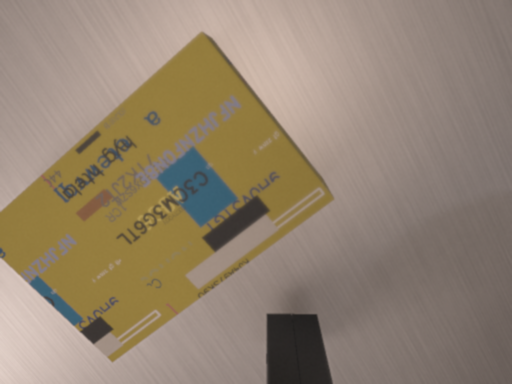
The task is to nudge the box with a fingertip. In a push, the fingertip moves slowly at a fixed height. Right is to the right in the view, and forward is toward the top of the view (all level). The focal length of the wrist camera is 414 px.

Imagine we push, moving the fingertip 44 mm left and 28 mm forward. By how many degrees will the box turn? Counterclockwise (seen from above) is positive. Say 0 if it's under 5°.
-28

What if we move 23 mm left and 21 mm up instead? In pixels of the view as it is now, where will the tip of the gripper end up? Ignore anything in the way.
[212, 382]

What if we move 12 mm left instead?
[254, 335]
